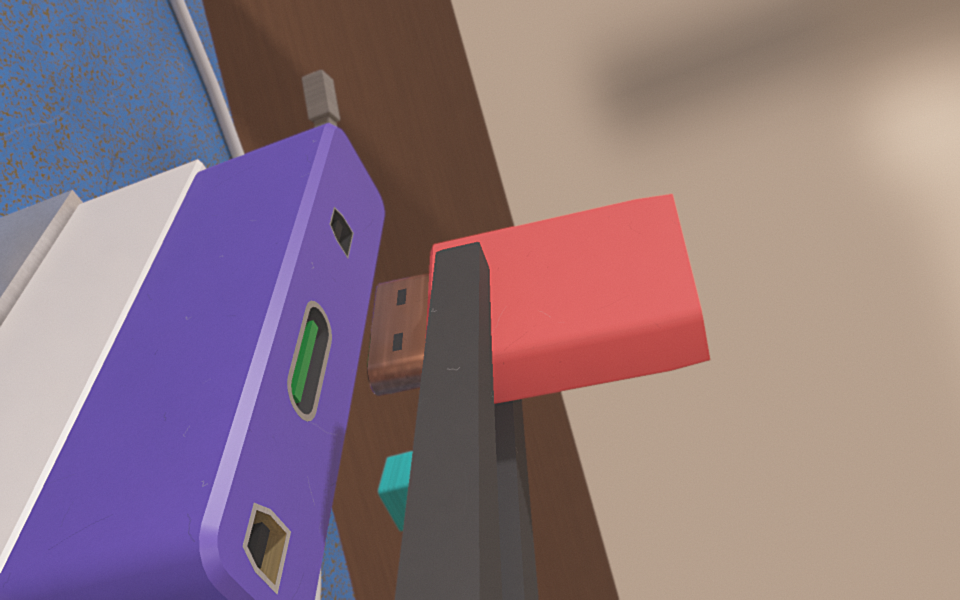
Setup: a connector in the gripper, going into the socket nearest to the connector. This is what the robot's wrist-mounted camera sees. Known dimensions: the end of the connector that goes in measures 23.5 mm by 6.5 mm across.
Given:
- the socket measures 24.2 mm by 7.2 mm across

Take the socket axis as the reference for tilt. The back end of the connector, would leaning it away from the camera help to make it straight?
No
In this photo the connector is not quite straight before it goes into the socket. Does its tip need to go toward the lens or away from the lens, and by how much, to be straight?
Away from the lens, 4°
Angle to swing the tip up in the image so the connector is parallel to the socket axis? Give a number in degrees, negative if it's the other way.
-5
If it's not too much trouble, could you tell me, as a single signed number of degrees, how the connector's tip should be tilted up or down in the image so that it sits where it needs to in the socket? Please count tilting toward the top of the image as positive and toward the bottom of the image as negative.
-5°
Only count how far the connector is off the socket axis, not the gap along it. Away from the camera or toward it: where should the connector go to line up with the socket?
Away from it
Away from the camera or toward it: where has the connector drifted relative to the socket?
Toward it
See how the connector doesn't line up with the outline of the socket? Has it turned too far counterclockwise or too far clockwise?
counterclockwise
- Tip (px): (378, 337)
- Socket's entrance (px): (310, 358)
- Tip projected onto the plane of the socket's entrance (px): (303, 360)
